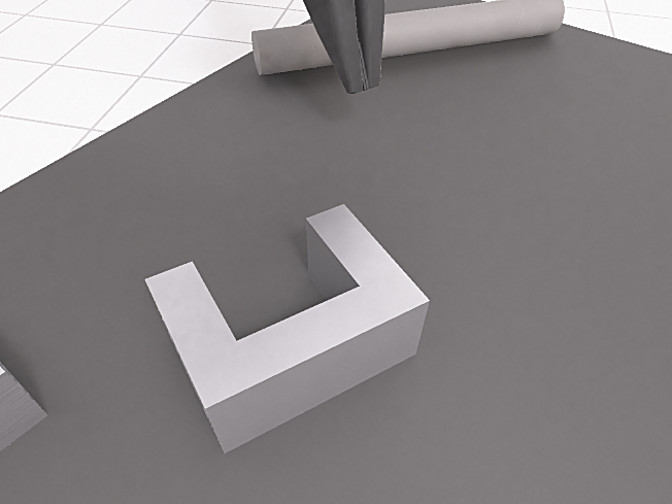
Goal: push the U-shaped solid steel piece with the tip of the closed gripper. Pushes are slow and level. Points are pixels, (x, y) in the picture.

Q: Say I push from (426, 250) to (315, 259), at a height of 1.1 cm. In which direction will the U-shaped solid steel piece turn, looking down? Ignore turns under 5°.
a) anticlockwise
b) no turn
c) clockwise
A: a
